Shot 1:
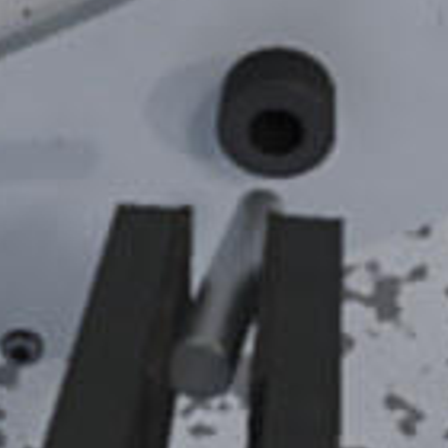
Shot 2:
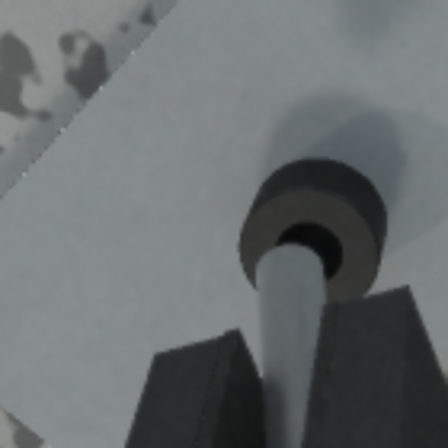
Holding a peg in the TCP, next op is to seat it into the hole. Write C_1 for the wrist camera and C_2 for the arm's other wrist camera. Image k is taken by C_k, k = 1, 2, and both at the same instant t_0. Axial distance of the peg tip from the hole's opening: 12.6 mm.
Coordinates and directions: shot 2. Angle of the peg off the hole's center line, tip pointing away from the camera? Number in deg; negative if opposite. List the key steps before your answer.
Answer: Tip at (289, 269)
20 mm back along its center line: (300, 398)
If it were straight, that would be at (256, 365)
The difference has a component of 21.5 px further from the camera
At about 9.35 px/mm, that's 21.5 / 9.35 = 2.3 mm
Its back end leans asin(2.3 / 20) = 7° that way, so its tip points nearer to the camera
So: -7
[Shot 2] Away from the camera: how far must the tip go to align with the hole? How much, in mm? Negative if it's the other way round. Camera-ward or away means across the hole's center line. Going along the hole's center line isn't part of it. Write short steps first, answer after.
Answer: Shot 2: tip at (289, 269), hole at (309, 253)
Shot 1: tip at (262, 213), hole at (276, 132)
Let g be the gap along the axis, d the offset away from shot 2's camera, and s the offset to the right in shot 2
s ≈ -1.4 mm
In shot 2 it looks 2.2 mm out along the axis: 0.45 g + 0.89 d + 0.01 s = 2.2
In shot 1 it looks 10.4 mm out along the axis: 0.57 g - 0.67 d - 0.48 s = 10.4
Solving: g = 12.5 mm, d = -3.9 mm
So: 3.9
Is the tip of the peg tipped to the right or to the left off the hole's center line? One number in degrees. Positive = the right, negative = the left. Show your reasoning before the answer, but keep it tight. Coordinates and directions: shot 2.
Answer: Tip at (289, 269)
20 mm back along its center line: (300, 398)
If it were straight, that would be at (256, 365)
The difference has a component of 52.6 px to the right
At about 10.72 px/mm, that's 52.6 / 10.72 = 4.9 mm
Its back end leans asin(4.9 / 20) = 14° that way, so its tip points to the left
So: -14
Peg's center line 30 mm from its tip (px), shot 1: (215, 329)
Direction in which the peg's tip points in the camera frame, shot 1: [0.15, -0.25, 0.96]
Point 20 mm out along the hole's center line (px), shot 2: (281, 338)
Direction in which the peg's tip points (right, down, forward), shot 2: [-0.11, -0.49, 0.87]
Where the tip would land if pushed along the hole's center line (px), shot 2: (306, 220)
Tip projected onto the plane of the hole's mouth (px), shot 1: (266, 155)
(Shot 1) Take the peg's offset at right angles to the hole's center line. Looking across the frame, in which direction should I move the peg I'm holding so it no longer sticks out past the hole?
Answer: To the right.
